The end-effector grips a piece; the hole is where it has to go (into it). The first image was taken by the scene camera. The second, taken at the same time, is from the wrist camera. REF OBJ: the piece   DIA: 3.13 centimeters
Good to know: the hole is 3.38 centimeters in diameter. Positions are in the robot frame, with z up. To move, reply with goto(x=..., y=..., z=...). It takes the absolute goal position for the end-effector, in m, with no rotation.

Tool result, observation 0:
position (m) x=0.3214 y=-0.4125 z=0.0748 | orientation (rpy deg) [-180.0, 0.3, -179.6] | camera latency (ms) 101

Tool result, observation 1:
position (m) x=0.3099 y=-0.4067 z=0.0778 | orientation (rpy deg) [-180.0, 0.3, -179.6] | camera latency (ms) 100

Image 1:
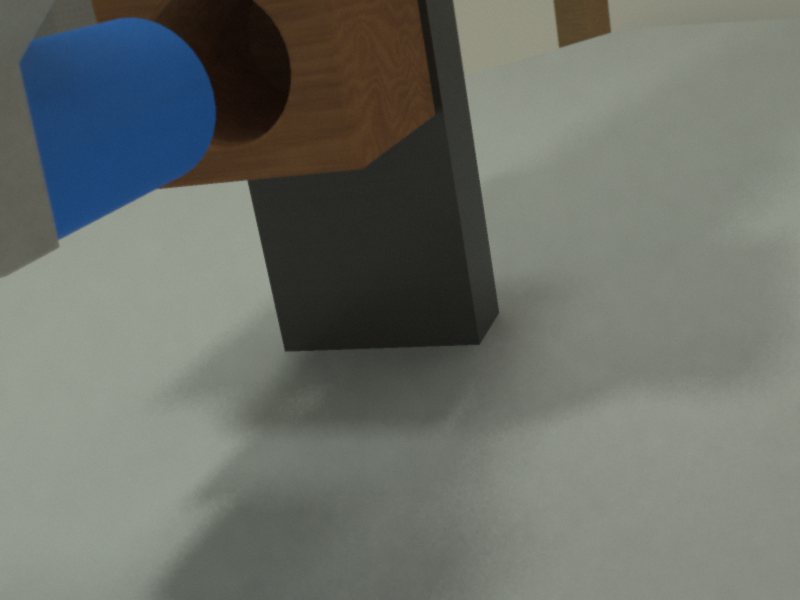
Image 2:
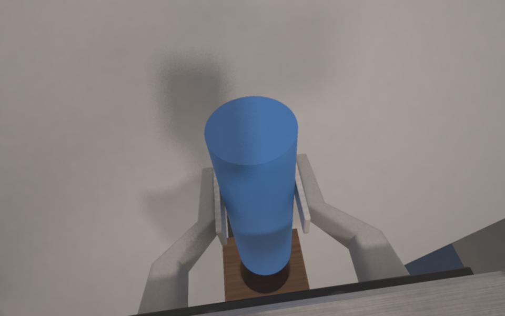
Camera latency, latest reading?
100 ms
